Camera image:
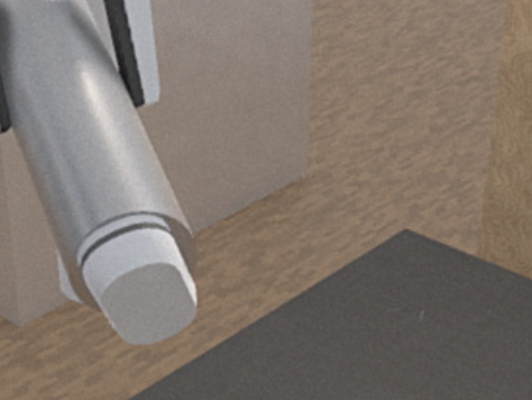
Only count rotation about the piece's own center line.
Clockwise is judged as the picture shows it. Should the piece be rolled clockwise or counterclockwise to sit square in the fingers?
Clockwise
